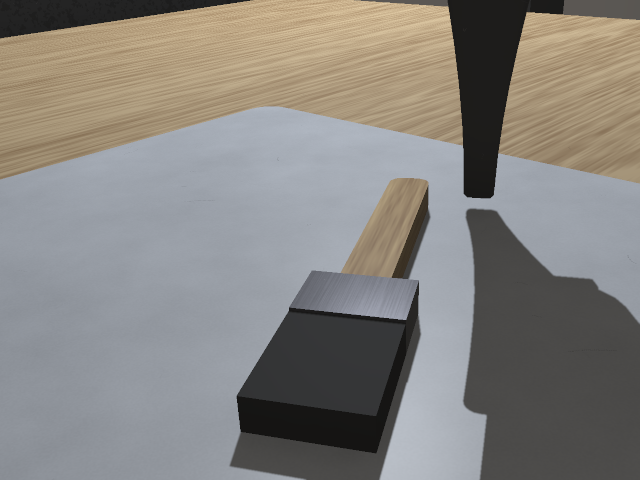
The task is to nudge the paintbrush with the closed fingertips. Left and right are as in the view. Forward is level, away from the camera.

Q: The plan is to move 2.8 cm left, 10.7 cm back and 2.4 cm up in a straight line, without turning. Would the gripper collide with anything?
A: No
